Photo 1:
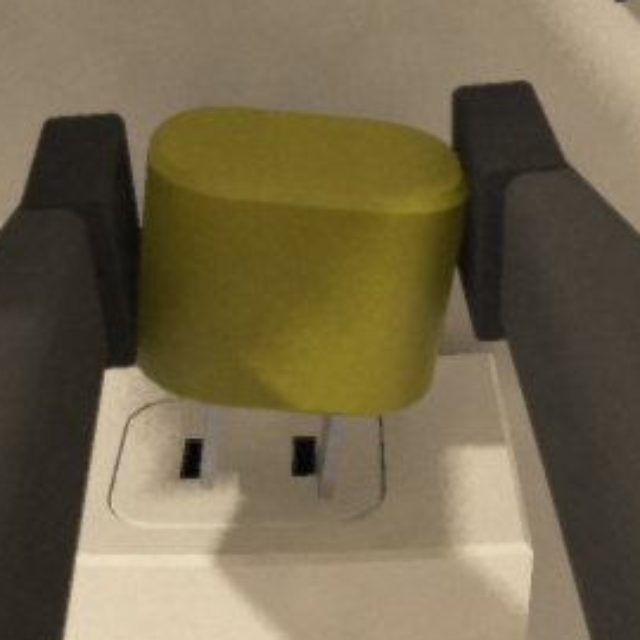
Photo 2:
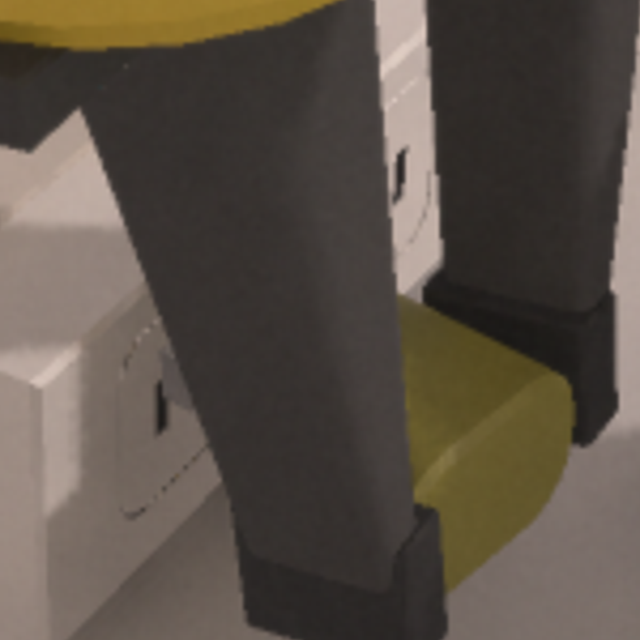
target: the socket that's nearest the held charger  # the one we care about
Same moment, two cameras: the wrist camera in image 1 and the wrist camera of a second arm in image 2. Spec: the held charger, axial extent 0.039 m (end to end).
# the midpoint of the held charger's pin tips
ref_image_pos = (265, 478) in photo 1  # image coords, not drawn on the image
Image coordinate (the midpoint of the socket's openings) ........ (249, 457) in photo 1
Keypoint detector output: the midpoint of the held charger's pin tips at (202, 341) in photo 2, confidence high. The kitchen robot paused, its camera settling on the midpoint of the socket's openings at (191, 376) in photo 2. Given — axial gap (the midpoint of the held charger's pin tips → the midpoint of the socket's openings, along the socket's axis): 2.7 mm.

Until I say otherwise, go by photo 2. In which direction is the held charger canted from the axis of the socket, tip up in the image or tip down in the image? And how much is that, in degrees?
up, 7 deg
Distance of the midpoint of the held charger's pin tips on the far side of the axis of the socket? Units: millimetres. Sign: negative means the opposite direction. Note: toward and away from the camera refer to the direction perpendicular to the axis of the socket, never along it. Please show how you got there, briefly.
Photo 2: tip at (202, 341), socket at (191, 376)
Photo 1: tip at (265, 478), socket at (249, 457)
Let g be the gap along the axis, d the offset away from photo 2's camera, and s the offset downward in photo 2
s ≈ -4.0 mm
In photo 2 it looks -0.2 mm out along the axis: 0.91 g + 0.41 d = -0.2
In photo 1 it looks 1.5 mm across the axis (right is positive): -0.69 d + 0.73 s = 1.5
Solving: g = 2.7 mm, d = -6.4 mm
=> -6.4
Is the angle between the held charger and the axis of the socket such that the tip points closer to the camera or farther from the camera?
farther
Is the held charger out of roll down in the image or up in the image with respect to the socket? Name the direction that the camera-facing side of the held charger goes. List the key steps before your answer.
Across its tip, its midline runs from (158, 372) to (245, 310)
Matched to the socket, that would run from (158, 369) to (245, 313)
So it's rolled about 3° down in the image
=> down
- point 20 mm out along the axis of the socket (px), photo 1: (235, 310)
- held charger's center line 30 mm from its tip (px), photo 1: (299, 238)
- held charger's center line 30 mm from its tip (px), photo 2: (419, 457)
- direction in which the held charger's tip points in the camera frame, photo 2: [-0.78, -0.46, 0.43]
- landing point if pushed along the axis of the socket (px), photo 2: (181, 333)
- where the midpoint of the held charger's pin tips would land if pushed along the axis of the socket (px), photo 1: (266, 496)
